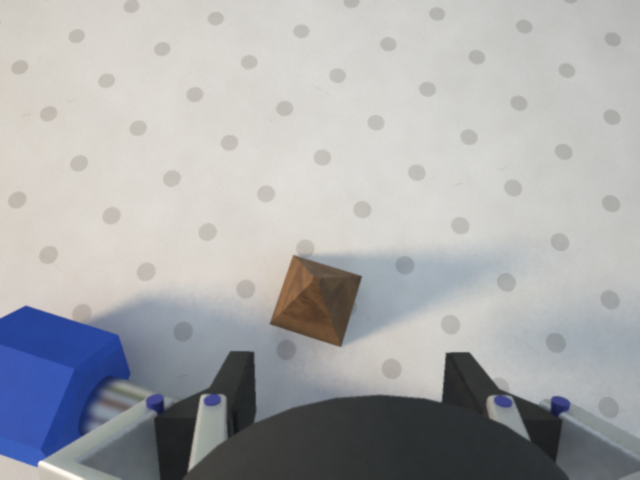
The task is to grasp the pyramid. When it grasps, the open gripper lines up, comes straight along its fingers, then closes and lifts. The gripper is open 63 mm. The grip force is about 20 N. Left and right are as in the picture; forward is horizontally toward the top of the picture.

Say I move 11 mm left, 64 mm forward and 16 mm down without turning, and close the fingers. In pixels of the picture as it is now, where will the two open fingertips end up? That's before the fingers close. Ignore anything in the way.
[238, 215] and [393, 216]

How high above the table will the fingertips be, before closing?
41 mm

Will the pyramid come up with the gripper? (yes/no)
no
